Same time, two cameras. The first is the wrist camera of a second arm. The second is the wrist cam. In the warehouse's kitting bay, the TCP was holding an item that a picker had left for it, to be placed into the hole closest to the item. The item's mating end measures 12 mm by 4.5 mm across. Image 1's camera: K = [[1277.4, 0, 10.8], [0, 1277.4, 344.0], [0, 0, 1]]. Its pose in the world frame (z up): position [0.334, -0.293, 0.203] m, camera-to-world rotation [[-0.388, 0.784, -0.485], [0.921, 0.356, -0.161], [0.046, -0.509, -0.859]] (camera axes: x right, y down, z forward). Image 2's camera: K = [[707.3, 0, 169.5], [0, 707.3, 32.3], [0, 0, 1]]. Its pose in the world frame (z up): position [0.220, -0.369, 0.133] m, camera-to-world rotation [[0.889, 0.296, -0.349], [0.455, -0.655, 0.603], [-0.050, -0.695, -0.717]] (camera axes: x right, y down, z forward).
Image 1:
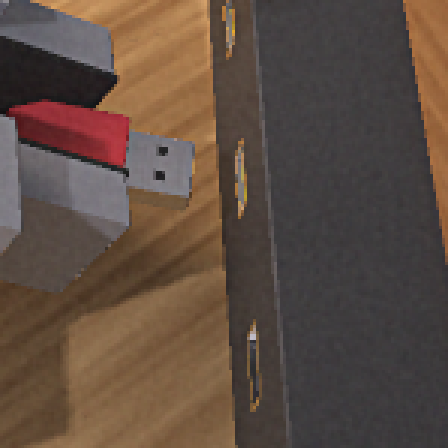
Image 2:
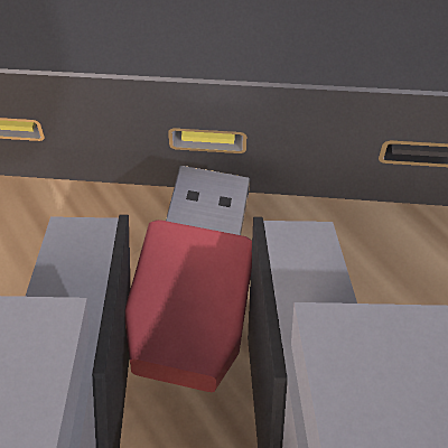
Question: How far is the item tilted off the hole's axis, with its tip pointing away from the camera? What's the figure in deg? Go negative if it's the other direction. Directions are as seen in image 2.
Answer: 3

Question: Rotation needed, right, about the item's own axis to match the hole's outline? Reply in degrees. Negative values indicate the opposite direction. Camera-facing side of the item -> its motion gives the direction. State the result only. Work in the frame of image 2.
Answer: -2

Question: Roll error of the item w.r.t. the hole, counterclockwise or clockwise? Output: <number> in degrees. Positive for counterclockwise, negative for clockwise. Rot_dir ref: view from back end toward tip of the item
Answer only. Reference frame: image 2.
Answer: -2

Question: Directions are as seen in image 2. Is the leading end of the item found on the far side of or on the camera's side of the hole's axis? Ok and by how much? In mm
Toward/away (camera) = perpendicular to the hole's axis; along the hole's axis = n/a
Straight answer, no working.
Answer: camera's side, 2.3 mm

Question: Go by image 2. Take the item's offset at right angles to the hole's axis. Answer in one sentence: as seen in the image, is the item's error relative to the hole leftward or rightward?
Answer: Its error is rightward.

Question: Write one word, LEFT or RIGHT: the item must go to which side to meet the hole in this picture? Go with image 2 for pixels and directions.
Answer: LEFT

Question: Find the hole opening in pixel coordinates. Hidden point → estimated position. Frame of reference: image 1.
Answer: (240, 179)

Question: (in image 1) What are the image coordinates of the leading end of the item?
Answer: (190, 177)

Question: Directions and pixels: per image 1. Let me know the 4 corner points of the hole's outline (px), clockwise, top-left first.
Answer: (241, 141), (245, 199), (239, 217), (235, 160)

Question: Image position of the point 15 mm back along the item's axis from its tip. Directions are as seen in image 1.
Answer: (105, 161)

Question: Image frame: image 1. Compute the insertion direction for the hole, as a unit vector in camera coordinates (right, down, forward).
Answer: [1.00, 0.05, 0.02]

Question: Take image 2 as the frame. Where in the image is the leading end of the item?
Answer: (214, 178)

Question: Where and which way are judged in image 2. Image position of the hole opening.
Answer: (207, 140)

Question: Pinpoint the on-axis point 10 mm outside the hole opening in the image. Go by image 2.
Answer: (203, 189)

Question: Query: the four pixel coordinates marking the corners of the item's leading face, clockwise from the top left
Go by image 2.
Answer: (179, 164), (250, 176), (248, 192), (179, 180)

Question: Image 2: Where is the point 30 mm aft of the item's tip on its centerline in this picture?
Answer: (177, 353)

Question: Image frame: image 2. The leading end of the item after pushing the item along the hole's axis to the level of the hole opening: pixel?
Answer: (217, 134)

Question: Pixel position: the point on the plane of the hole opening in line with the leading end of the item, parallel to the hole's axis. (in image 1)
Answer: (243, 180)

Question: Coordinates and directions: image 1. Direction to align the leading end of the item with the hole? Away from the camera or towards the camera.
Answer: away

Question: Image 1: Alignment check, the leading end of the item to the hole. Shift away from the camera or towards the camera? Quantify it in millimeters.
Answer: away, 2.9 mm
